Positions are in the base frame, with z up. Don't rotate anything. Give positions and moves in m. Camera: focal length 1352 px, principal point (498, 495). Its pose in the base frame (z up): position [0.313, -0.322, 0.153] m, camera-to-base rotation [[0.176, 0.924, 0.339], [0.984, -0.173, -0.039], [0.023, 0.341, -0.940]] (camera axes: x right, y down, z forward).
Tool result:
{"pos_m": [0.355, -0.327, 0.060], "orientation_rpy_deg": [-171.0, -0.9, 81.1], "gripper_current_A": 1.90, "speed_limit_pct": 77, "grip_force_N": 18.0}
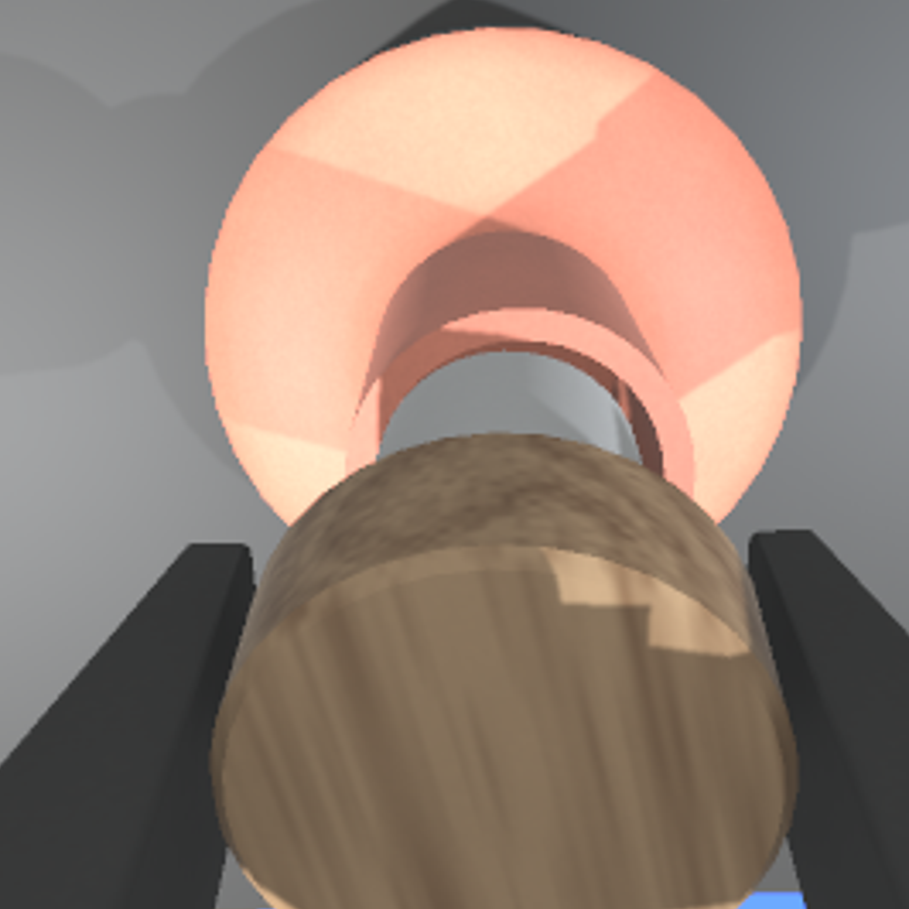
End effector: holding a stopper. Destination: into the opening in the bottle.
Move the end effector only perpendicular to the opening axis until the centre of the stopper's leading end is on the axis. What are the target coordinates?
[0.357, -0.326, 0.060]
